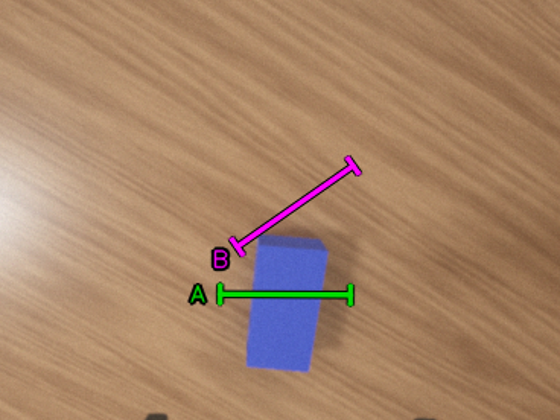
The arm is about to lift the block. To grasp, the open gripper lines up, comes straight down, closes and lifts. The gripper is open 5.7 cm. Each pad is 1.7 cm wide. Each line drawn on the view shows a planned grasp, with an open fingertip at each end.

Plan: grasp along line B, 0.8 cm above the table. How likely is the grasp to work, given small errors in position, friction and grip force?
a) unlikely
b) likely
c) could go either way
a
